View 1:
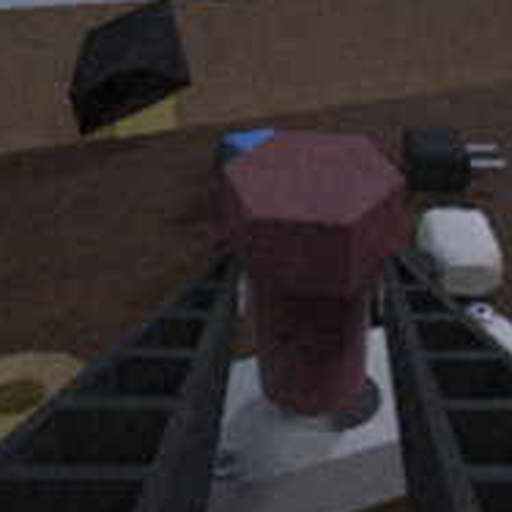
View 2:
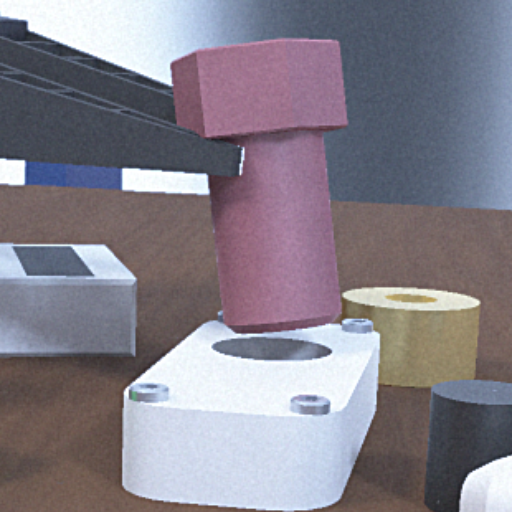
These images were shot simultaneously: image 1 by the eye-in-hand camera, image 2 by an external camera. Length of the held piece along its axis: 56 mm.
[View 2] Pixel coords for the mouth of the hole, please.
[271, 348]
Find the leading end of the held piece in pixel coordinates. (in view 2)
[283, 327]
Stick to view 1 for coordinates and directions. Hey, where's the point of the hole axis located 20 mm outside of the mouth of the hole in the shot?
[329, 320]
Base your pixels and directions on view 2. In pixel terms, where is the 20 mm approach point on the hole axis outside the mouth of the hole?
[276, 250]
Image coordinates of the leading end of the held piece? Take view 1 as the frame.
[312, 380]
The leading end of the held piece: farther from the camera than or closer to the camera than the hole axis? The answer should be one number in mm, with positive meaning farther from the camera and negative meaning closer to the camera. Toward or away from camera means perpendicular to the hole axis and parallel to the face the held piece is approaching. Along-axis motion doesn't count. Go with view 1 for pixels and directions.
0
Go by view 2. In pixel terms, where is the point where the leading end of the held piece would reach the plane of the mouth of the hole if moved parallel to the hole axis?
[283, 346]
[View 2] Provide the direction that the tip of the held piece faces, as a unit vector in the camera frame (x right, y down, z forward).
[0.11, 0.99, 0.12]
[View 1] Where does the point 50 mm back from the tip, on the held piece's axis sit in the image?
[312, 196]
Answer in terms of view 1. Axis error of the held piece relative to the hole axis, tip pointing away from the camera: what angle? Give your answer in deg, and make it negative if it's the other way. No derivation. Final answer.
11
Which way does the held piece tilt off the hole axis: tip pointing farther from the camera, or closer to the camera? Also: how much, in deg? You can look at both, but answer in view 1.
farther, 11°
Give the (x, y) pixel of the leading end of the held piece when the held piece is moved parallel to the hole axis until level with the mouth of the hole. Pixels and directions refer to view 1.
[312, 394]
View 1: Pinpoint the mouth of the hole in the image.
[327, 395]
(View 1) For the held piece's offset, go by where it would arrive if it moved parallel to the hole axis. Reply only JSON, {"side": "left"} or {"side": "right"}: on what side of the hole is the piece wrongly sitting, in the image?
{"side": "left"}
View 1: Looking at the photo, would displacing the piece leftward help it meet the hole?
No
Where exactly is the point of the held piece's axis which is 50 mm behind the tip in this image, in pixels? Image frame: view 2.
[256, 78]
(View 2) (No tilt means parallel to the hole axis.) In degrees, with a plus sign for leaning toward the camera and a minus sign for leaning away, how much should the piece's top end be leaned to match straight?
+6°
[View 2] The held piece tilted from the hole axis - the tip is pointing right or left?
right
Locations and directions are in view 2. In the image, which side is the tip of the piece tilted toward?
Right
